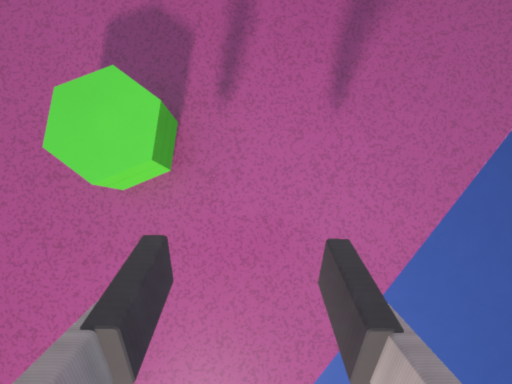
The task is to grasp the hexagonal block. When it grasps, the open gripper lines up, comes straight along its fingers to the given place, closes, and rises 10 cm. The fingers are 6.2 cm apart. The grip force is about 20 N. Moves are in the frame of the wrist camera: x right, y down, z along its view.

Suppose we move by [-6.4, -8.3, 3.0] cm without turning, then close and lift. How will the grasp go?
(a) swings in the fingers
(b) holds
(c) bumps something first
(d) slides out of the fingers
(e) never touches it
c
